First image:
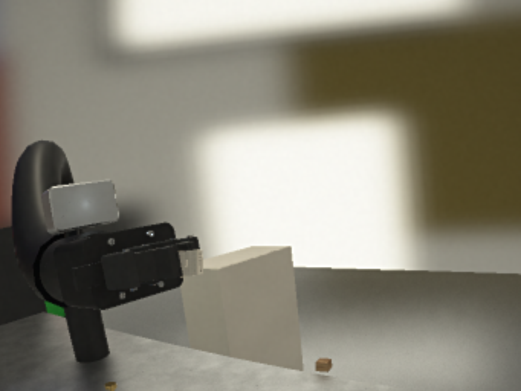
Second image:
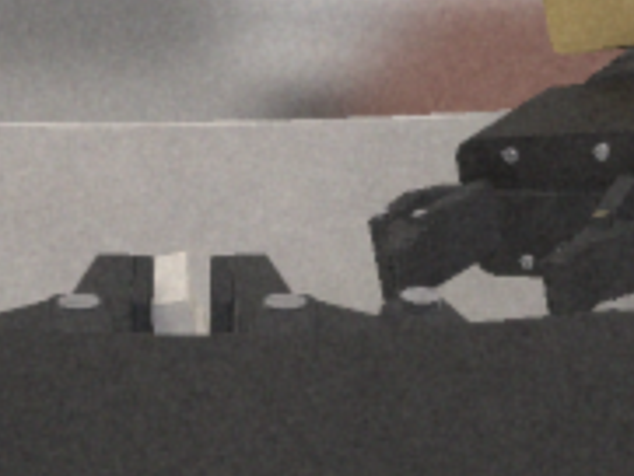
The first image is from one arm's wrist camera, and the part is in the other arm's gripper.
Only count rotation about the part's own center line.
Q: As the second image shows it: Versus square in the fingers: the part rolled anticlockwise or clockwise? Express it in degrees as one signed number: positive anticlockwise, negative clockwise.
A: 12
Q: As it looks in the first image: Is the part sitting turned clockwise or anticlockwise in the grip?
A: Clockwise
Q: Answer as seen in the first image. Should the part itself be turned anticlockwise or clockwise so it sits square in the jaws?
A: Anticlockwise
